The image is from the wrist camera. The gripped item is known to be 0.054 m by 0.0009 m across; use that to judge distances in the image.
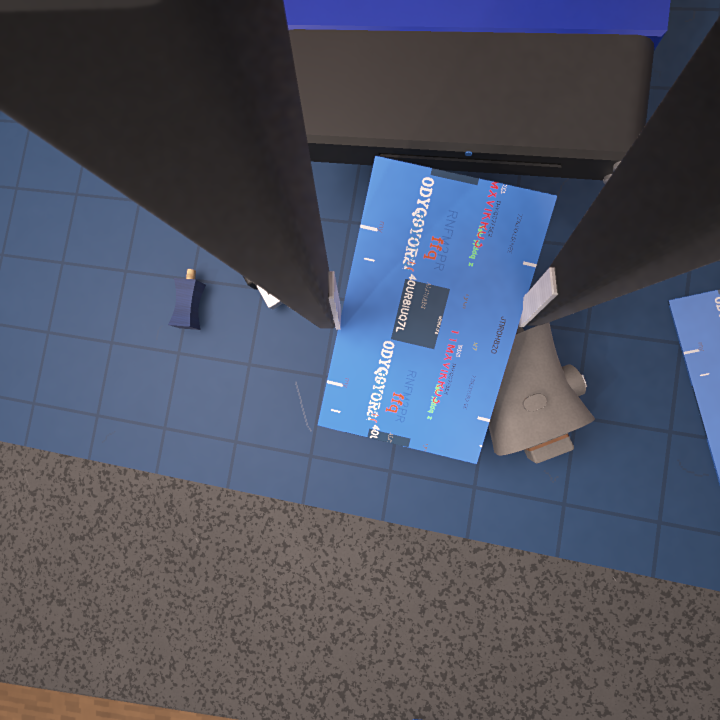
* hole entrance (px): (467,159)
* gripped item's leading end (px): (465,175)
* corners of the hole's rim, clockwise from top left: (383,153), (557,164), (556,166), (383,155)
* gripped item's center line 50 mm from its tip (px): (423,340)
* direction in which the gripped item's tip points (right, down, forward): [0.22, -0.95, -0.22]
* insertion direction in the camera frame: [0.14, -0.99, 0.06]
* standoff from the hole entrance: 8.0 mm
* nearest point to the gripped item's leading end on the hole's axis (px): (464,185)
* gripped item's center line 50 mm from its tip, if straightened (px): (442,344)
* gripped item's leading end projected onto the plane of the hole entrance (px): (469,149)
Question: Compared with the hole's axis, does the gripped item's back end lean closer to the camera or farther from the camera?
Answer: farther
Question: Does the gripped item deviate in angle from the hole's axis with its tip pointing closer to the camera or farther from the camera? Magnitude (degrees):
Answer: closer, 15°
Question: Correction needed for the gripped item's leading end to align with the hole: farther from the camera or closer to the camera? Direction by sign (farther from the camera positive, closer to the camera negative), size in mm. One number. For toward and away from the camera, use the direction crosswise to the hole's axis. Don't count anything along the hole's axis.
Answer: 6.0
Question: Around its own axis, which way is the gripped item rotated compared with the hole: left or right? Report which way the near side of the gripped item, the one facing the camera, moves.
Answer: right
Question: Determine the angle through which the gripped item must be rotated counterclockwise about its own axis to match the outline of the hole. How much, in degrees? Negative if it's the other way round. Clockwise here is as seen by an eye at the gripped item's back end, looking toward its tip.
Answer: 7
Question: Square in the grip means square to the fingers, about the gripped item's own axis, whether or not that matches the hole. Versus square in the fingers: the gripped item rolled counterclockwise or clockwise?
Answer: counterclockwise
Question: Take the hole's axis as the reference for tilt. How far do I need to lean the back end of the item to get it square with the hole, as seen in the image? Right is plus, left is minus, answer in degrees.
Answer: 7°
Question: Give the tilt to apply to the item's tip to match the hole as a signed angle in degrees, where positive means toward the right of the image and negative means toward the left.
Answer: -7°
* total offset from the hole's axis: 6.0 mm
